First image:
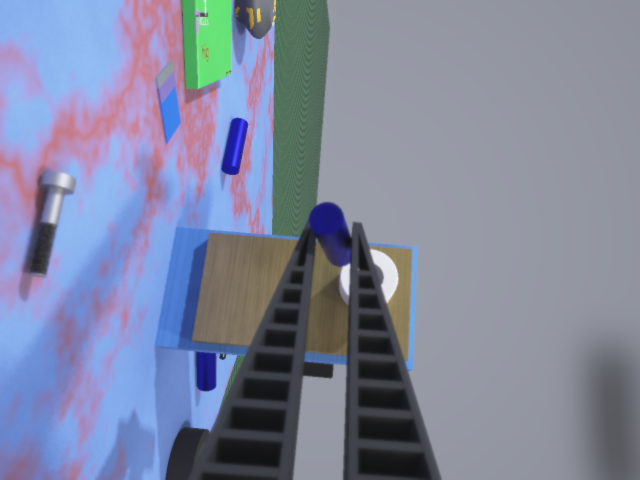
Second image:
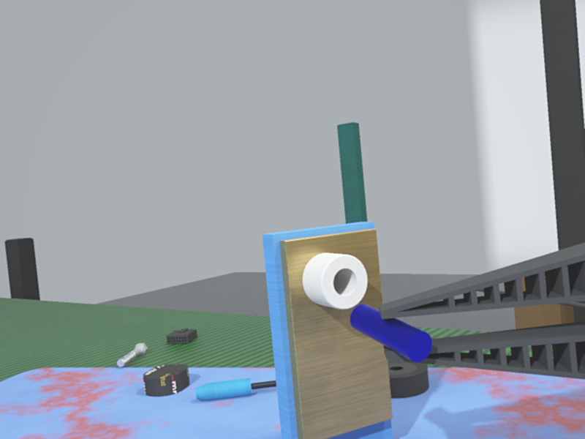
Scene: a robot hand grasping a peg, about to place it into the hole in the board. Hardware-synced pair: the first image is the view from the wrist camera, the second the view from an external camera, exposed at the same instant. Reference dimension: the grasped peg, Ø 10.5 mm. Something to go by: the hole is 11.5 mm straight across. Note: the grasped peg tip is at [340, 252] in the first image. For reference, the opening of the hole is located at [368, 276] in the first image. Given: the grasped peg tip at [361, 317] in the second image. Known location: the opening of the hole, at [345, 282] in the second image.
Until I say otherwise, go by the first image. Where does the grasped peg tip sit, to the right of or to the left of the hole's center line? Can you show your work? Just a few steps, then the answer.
Tip at [340, 252], hole at [368, 276]
Gap along the axis ≈ 16.1 mm
Pushed straight in, it lands at [339, 264]
Its miss has a component of 29.0 px to the left
Scale that way ≈ 2.59 px/mm
Offset = 29.0 / 2.59 = 11.2 mm
Final answer: Left
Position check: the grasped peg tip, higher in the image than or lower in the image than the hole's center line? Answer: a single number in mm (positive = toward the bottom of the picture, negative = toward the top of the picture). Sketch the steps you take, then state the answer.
Tip at [340, 252], hole at [368, 276]
Gap along the axis ≈ 16.1 mm
Pushed straight in, it lands at [339, 264]
Its miss has a component of 12.8 px toward the top of the picture
Scale that way ≈ 2.52 px/mm
Offset = 12.8 / 2.52 = 5.1 mm
Final answer: -5.1
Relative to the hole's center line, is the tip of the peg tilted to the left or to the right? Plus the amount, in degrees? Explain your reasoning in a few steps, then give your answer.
Tip at [340, 252]
30 mm back along its center line: [328, 223]
If it were straight, that would be at [342, 225]
The difference has a component of 14.2 px to the left
At about 3.3 px/mm, that's 14.2 / 3.3 = 4.3 mm
Its rear end leans asin(4.3 / 30) = 8° that way, so its tip points to the right
Final answer: 8° right
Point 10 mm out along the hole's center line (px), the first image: [370, 270]
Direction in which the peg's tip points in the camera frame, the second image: [-0.46, -0.14, 0.88]
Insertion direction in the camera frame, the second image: [-0.46, 0.01, 0.89]
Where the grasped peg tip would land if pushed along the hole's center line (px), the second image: [339, 312]
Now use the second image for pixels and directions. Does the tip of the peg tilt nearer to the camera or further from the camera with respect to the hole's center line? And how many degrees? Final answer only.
2° nearer
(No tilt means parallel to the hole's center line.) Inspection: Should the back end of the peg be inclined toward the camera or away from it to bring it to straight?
The back end should be inclined 2° toward the camera.
